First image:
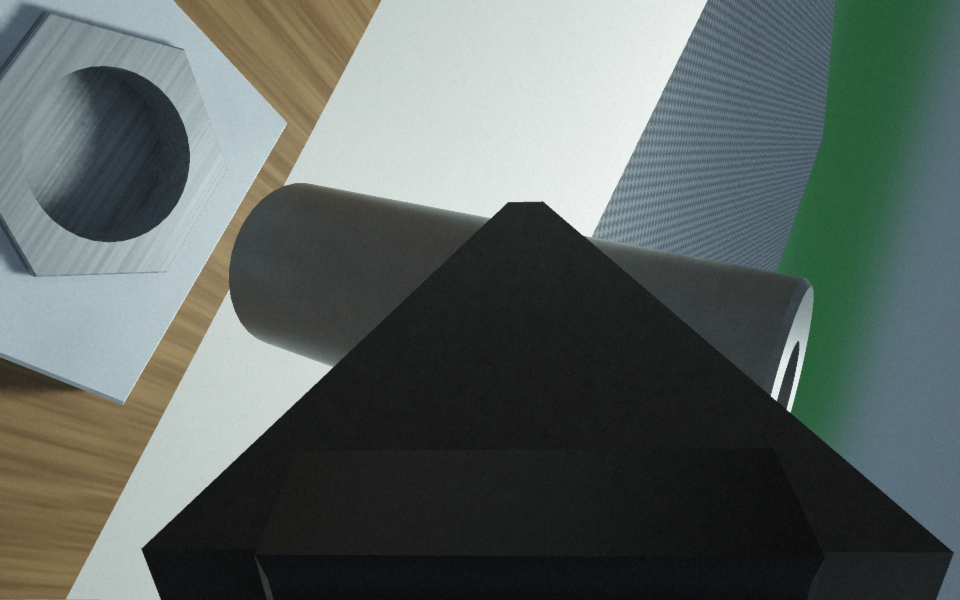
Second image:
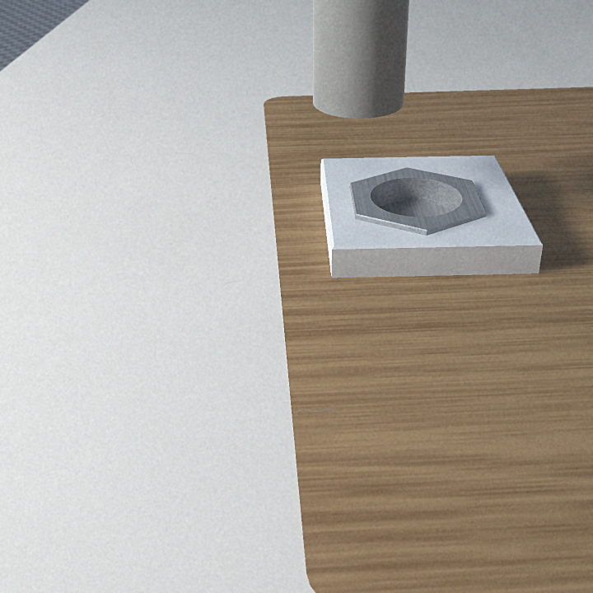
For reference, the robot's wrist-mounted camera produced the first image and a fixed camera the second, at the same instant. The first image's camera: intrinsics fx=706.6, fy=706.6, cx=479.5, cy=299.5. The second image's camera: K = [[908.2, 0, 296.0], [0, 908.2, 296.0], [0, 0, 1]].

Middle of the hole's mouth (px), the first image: [114, 156]
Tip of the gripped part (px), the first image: [296, 265]
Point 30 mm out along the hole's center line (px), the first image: [204, 175]
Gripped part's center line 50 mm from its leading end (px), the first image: [494, 319]
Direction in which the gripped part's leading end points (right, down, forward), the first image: [-0.84, -0.22, 0.49]
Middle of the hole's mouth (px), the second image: [416, 196]
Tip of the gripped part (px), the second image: [358, 102]
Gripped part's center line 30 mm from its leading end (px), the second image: [360, 25]
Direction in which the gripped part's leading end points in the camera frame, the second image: [0.01, 0.85, 0.52]
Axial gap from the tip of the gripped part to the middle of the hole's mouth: 39 mm
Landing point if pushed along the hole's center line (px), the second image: [355, 192]
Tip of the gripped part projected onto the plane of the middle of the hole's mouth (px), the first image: [182, 234]
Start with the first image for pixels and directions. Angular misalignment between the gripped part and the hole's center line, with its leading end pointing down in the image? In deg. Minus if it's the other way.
0
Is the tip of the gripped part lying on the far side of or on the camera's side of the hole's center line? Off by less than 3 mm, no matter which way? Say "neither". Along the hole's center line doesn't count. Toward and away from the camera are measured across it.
Far side
